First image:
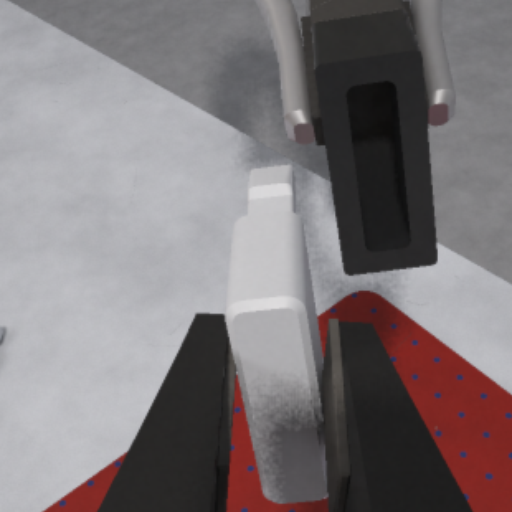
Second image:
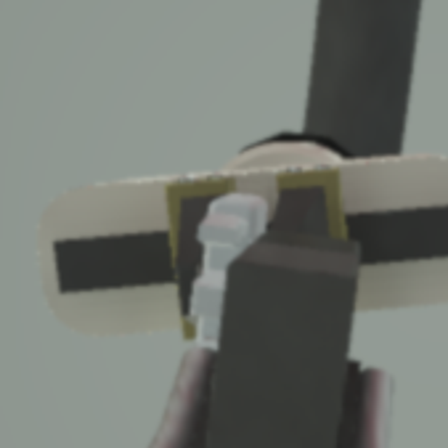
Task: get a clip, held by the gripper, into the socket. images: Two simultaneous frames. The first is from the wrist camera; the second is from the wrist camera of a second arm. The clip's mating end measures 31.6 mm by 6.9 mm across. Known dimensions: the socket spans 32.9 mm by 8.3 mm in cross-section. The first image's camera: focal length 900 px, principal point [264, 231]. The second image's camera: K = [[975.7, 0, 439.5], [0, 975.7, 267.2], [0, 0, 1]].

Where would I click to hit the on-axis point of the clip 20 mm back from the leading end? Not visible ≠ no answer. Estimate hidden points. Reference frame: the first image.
[283, 313]
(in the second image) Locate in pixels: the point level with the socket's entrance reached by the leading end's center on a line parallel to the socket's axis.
[201, 310]
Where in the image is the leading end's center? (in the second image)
[210, 301]
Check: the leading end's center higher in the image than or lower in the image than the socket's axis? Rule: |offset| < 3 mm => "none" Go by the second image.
higher
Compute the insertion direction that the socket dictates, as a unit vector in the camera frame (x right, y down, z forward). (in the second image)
[0.07, 0.13, -0.99]
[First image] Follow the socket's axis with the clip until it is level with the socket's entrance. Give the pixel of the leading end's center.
[283, 209]
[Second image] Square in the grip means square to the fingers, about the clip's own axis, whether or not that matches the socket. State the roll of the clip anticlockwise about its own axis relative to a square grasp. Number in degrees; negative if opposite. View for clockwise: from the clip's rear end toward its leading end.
12
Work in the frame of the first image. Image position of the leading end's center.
[283, 241]
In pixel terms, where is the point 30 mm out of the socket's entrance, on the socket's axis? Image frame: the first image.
[398, 270]
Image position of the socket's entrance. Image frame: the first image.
[380, 171]
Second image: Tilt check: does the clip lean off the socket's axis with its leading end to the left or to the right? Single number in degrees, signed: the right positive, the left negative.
0
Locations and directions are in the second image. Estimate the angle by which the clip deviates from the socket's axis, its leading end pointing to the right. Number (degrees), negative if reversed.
0
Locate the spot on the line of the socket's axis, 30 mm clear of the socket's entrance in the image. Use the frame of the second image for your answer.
[308, 320]
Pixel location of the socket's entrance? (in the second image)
[297, 350]
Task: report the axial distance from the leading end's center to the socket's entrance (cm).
1.0
